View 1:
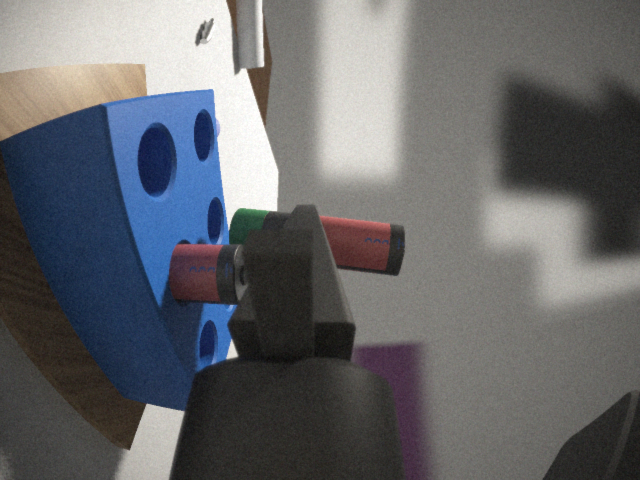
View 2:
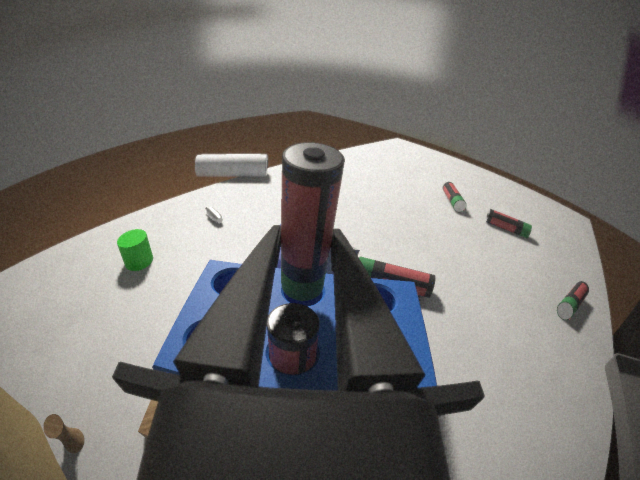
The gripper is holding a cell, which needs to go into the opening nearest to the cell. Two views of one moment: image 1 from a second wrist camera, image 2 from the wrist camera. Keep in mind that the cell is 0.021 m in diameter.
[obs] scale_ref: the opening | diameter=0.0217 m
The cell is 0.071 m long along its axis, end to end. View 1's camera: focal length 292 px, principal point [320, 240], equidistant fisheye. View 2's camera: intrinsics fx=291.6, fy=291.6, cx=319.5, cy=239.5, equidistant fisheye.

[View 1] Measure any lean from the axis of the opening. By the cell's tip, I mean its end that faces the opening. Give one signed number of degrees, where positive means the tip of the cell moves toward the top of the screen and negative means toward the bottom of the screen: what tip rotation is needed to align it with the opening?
-6
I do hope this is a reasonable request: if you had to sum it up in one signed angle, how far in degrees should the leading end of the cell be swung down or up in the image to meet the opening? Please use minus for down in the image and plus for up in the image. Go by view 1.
-6°
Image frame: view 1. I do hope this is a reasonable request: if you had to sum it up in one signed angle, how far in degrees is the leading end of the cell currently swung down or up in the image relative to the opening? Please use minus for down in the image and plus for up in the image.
+6°
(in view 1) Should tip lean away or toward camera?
toward
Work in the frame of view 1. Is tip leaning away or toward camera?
away
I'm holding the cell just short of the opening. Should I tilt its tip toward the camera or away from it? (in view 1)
Toward the camera.
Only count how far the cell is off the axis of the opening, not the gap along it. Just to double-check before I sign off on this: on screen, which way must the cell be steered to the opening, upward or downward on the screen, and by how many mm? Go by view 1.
Upward, 4.2 mm
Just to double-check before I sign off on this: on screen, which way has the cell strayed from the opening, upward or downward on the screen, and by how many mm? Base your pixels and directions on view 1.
Downward, 4.2 mm
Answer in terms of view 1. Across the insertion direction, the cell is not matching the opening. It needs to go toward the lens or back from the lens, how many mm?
Back from the lens, 7.9 mm.
